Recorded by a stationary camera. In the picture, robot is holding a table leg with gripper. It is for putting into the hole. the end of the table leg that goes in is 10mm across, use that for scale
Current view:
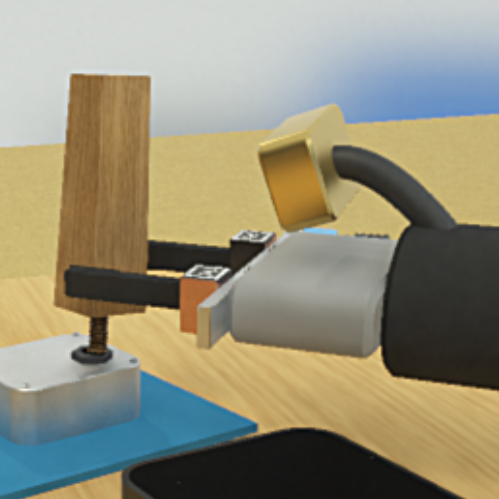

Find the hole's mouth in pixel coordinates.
(92, 350)
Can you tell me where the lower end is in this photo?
(97, 350)
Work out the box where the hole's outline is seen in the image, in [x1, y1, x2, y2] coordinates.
[80, 347, 103, 354]
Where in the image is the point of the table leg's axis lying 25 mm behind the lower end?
(99, 299)
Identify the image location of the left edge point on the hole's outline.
(80, 350)
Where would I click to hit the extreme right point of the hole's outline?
(103, 350)
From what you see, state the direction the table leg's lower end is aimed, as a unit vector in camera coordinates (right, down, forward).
[-0.03, 0.96, 0.30]
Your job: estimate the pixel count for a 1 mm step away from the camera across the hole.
0.7
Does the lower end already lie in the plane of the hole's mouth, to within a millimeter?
yes
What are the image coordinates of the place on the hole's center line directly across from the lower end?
(92, 349)
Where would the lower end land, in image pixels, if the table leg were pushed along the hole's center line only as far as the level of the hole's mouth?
(97, 351)
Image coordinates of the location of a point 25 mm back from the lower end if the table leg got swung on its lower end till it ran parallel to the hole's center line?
(97, 300)
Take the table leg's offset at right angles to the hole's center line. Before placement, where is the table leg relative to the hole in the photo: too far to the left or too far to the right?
It's too far to the right.
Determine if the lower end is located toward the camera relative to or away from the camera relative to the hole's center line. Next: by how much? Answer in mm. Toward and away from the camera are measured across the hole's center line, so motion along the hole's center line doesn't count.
Hard to tell from this view: somewhere between 9.0 mm toward and 4.0 mm away. I'd look again from closer, or from another side.
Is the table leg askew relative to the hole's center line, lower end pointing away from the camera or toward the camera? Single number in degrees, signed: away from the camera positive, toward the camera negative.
-6
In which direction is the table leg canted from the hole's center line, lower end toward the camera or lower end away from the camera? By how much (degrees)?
6 deg toward
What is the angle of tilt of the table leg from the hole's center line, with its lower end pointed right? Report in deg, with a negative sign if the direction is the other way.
-3
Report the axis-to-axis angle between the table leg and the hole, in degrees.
7
